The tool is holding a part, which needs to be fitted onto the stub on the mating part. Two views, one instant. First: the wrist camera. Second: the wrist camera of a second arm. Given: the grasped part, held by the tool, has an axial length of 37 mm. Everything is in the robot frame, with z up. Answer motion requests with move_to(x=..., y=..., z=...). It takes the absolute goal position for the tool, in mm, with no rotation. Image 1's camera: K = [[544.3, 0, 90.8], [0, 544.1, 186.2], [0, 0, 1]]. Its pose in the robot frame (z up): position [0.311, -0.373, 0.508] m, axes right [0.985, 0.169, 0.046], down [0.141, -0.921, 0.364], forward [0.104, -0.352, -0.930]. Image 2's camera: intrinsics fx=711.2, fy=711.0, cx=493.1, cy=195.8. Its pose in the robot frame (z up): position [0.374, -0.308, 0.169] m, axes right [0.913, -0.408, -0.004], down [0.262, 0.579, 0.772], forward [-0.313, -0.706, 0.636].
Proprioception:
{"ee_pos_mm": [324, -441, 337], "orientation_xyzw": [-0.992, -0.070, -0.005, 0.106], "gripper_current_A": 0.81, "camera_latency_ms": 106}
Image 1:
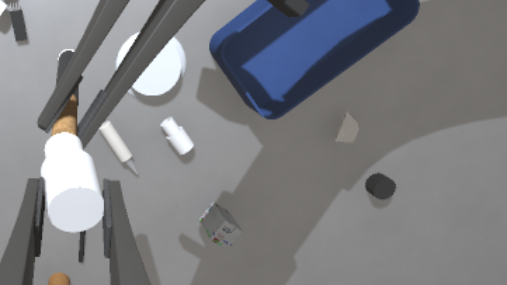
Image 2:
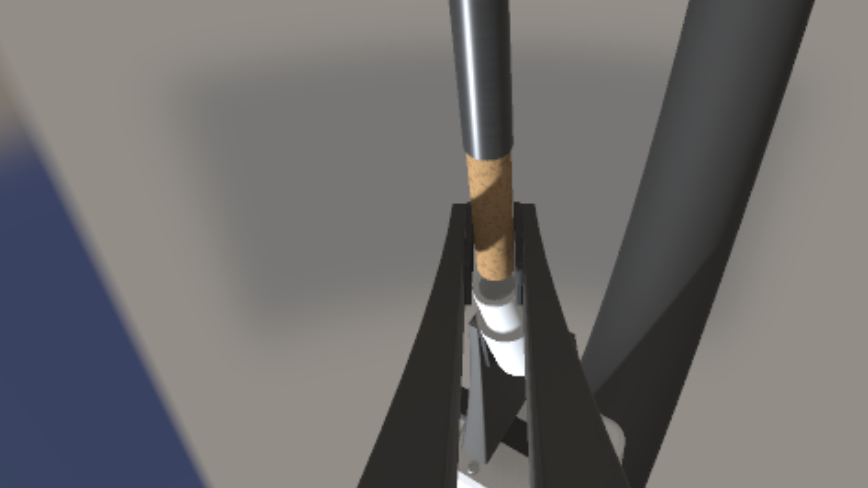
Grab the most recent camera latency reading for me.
106 ms
